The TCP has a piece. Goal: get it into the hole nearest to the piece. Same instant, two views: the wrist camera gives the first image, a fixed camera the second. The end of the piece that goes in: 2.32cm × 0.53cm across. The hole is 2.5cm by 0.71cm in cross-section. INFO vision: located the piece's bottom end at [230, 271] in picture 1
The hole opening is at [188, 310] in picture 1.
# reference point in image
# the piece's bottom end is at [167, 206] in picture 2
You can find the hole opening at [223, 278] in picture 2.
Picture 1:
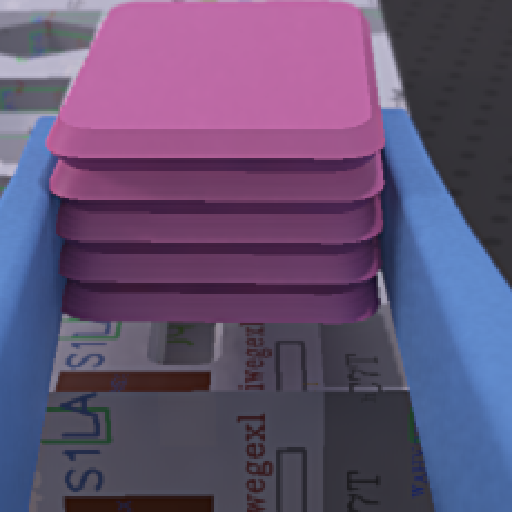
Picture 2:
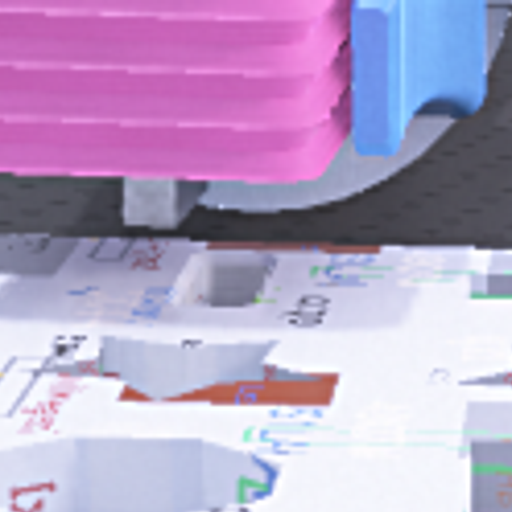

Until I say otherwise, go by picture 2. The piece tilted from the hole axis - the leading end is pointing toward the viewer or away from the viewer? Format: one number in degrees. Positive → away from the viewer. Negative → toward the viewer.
0
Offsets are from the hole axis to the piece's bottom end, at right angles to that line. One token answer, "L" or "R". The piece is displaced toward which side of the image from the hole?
L
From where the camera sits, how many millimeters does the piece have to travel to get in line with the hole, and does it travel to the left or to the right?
5.3 mm, to the right
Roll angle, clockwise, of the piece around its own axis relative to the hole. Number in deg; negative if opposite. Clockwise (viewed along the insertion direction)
2
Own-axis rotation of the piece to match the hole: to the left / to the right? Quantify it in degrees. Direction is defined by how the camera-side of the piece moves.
Right, 2 degrees
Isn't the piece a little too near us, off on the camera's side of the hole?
No
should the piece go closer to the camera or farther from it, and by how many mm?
closer to the camera, 2.7 mm
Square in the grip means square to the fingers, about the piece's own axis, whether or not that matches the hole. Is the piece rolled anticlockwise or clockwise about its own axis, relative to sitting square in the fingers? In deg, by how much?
Clockwise, 4 degrees
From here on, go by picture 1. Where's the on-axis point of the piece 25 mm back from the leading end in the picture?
[226, 84]
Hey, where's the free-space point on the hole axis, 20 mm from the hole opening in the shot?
[183, 168]
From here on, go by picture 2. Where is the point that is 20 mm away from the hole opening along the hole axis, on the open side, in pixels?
[217, 73]
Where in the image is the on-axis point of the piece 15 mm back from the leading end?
[162, 51]
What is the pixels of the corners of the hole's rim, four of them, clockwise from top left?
[202, 253], [270, 255], [246, 305], [173, 302]
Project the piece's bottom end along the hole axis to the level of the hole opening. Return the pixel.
[170, 272]
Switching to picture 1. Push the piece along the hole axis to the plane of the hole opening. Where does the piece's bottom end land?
[231, 317]
